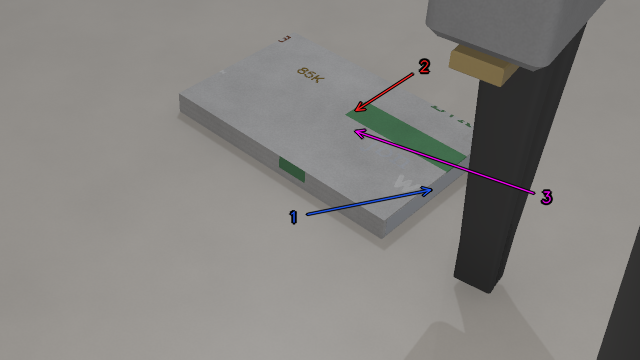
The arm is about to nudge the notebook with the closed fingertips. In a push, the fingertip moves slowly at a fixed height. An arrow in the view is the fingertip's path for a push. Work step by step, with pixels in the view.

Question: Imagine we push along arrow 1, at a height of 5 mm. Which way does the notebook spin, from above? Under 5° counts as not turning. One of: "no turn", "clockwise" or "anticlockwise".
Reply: Center of mass: (332, 123)
Path: (307, 214) to (430, 189)
Looking along the push, its line passes 58 mm right of the center of mass.
Pushing on the right turns it counterclockwise.
Answer: anticlockwise
